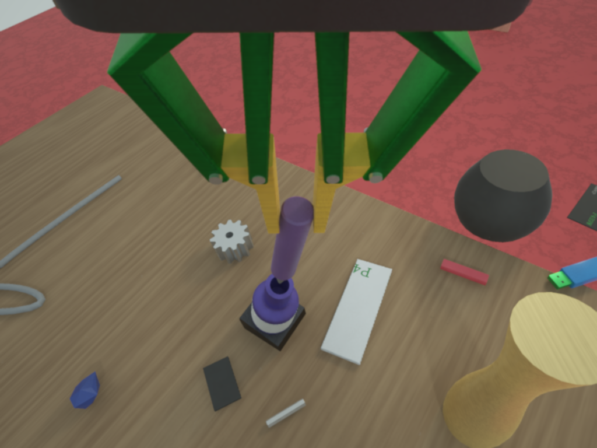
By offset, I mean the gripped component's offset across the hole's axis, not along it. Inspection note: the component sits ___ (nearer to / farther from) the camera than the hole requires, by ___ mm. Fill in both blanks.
Farther from, 2 mm
